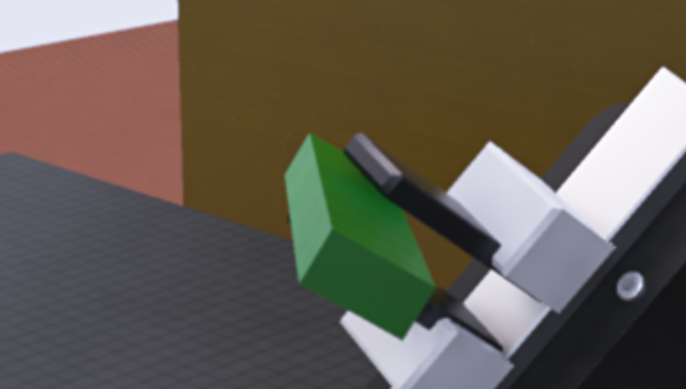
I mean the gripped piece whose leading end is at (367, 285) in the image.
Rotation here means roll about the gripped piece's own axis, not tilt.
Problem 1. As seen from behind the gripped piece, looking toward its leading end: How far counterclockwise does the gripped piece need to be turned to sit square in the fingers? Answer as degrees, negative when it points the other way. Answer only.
8.7

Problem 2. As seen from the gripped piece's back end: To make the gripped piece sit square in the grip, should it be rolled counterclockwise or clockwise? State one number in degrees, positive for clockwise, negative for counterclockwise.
-8.7

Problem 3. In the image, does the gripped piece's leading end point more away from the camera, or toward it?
Toward
